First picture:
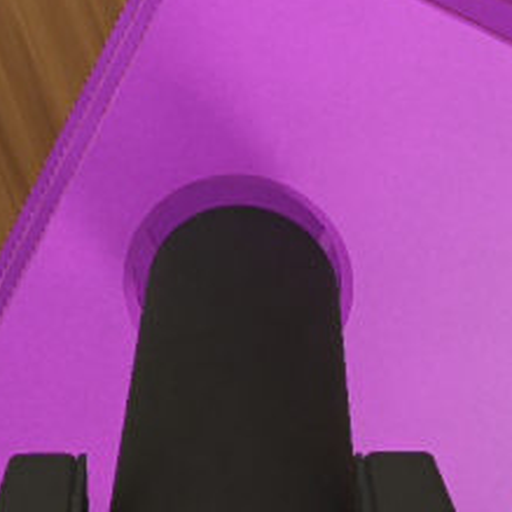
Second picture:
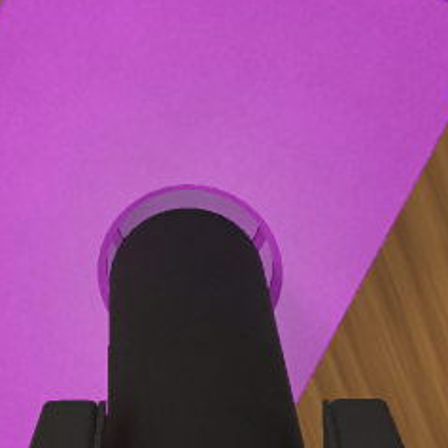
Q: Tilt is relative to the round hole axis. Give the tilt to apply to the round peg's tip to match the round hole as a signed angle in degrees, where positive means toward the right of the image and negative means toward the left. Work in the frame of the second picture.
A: +2°
